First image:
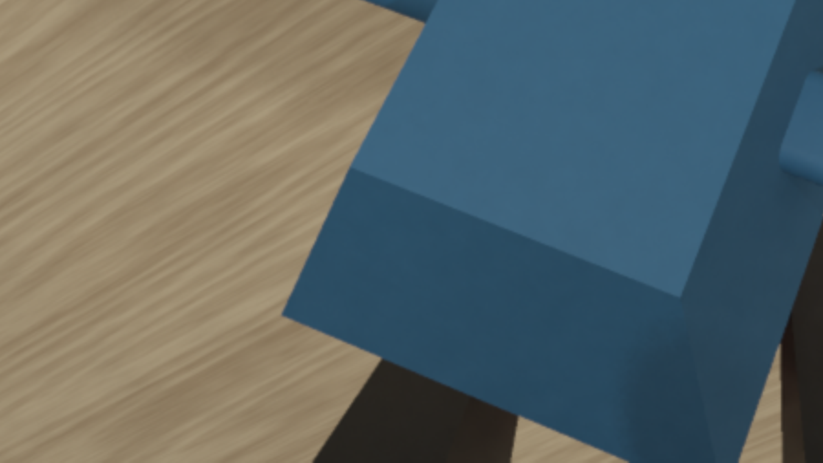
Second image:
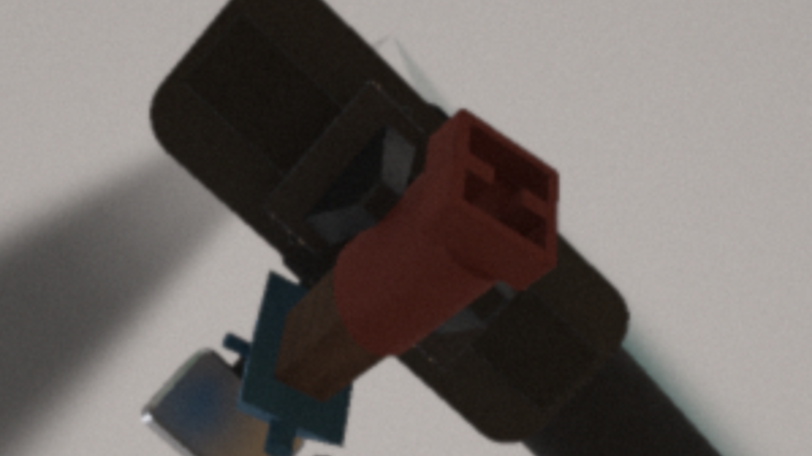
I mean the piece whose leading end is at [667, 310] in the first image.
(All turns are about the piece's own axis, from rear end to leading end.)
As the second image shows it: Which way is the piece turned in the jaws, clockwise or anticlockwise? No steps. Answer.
anticlockwise

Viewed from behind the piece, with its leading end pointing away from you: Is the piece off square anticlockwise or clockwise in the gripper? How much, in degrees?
clockwise, 19°

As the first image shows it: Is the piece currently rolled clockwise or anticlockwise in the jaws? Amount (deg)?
clockwise, 19°
